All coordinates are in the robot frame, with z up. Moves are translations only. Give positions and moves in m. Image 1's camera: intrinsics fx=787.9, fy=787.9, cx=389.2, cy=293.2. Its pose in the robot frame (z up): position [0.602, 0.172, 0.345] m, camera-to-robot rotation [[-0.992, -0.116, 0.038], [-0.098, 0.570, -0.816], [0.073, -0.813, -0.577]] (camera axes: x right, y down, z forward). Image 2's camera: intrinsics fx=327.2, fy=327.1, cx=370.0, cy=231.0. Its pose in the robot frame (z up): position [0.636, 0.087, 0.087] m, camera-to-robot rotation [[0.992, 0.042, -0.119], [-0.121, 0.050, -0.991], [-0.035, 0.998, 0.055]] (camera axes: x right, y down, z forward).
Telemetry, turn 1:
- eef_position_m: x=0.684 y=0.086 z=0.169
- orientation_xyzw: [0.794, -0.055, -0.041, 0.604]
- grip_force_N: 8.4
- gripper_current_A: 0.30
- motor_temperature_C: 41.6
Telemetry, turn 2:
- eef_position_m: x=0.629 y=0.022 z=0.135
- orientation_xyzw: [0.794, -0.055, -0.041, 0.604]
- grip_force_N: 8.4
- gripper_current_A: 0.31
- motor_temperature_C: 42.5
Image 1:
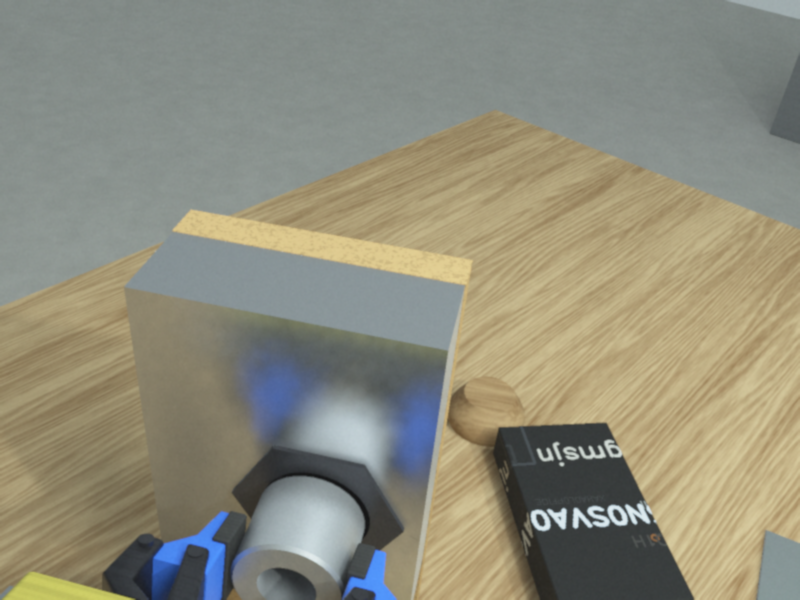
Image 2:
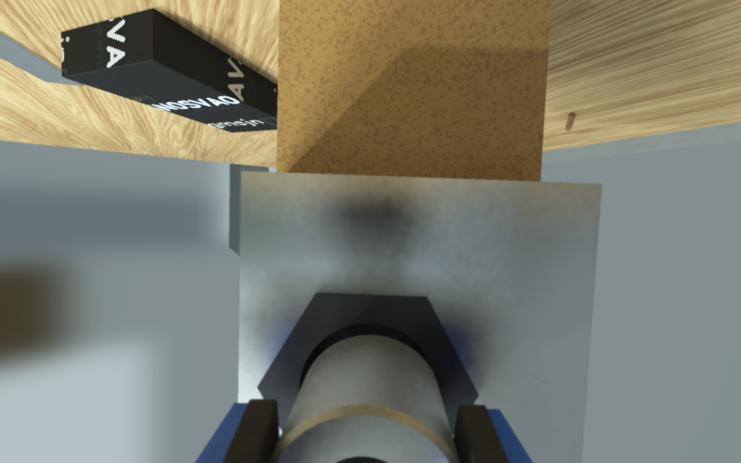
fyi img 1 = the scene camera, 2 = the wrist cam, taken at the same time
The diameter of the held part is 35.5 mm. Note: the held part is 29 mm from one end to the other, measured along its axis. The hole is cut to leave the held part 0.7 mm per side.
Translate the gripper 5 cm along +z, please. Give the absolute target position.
x=0.629 y=0.022 z=0.185

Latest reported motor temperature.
42.5 C

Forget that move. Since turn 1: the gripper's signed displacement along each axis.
x=-0.055 y=-0.064 z=-0.034

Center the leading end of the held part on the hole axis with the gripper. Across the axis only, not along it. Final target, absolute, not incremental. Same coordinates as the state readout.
x=0.628 y=0.022 z=0.134
